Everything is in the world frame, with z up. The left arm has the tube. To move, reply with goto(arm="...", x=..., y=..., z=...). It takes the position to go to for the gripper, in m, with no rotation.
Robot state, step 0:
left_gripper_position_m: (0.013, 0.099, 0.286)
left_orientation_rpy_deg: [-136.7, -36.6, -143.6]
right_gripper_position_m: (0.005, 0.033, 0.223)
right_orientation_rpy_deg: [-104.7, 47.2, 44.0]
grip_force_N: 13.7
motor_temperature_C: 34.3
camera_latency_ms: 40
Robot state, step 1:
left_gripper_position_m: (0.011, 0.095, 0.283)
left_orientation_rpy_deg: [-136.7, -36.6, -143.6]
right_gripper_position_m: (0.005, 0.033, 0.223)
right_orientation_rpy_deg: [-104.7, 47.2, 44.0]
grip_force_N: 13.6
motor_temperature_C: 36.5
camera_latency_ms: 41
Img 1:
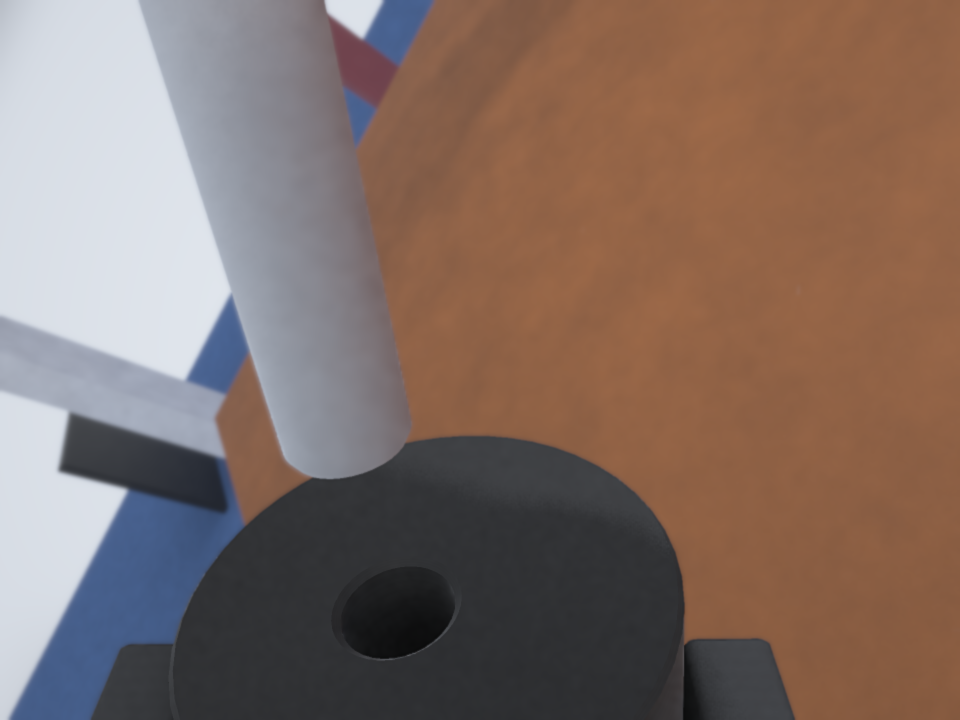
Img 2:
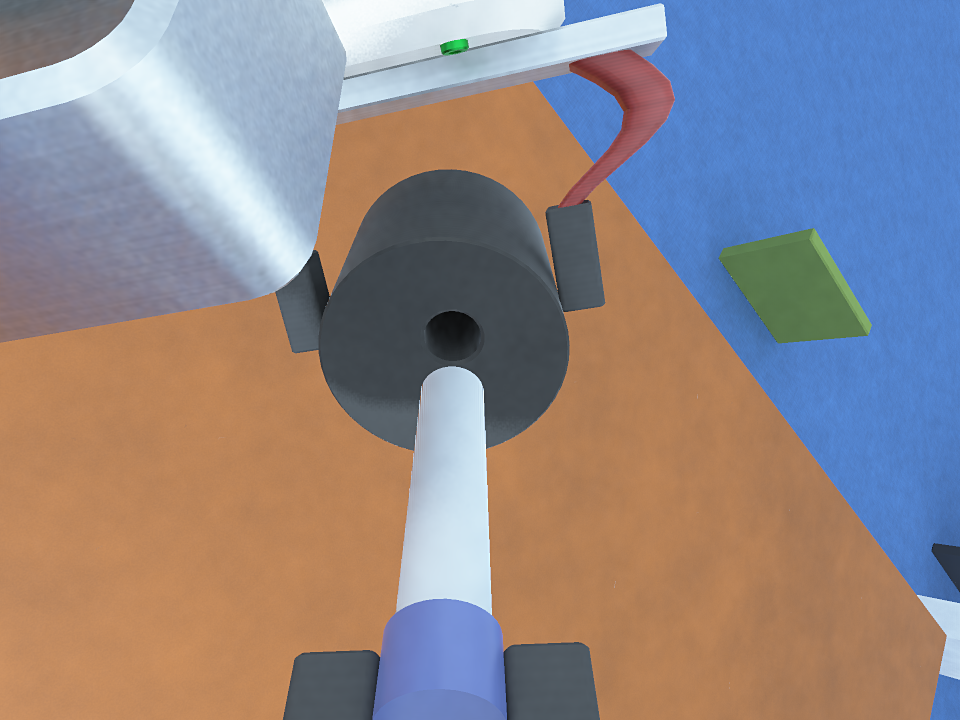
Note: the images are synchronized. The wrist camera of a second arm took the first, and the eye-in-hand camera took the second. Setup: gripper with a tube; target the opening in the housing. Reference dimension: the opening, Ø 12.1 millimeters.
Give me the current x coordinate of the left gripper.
0.011 m
